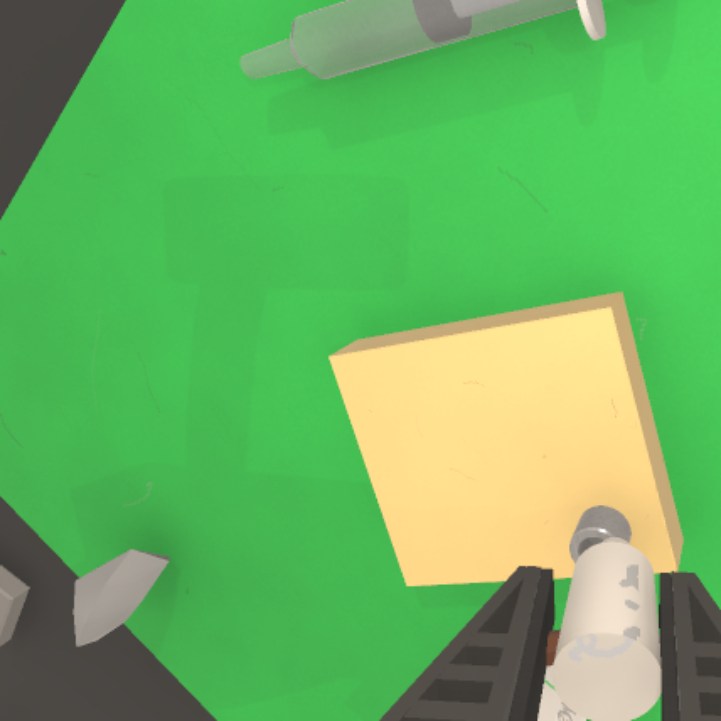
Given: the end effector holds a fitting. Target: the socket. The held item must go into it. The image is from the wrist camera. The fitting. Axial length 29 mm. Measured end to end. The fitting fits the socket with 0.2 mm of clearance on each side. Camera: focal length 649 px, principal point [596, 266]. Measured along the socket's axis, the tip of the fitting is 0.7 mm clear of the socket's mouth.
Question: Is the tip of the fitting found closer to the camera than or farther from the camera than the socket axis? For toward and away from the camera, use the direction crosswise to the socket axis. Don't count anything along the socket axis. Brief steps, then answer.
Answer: Tip at [615, 552], socket at [596, 553]
Gap along the axis ≈ 0.7 mm
Pushed straight in, it lands at [616, 550]
Its miss has a component of 10.9 px closer to the camera
Scale that way ≈ 4.19 px/mm
Offset = 10.9 / 4.19 = 2.6 mm
=> closer
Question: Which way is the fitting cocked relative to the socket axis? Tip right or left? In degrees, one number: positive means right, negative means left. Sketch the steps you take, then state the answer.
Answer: Tip at [615, 552]
20 mm back along its center line: [609, 633]
If it were straight, that would be at [590, 630]
The difference has a component of 19.4 px right
At about 6.12 px/mm, that's 19.4 / 6.12 = 3.2 mm
Its rear end leans asin(3.2 / 20) = 9° that way, so its tip points left
=> -9
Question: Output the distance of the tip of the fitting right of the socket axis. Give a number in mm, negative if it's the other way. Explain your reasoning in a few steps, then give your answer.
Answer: Tip at [615, 552], socket at [596, 553]
Gap along the axis ≈ 0.7 mm
Pushed straight in, it lands at [616, 550]
Its miss has a component of 17.6 px right
Scale that way ≈ 5.12 px/mm
Offset = 17.6 / 5.12 = 3.4 mm
=> 3.4
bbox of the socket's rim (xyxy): [578, 537, 614, 570]
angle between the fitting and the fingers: 0 degrees
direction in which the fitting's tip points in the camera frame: [0.07, -0.25, 0.97]
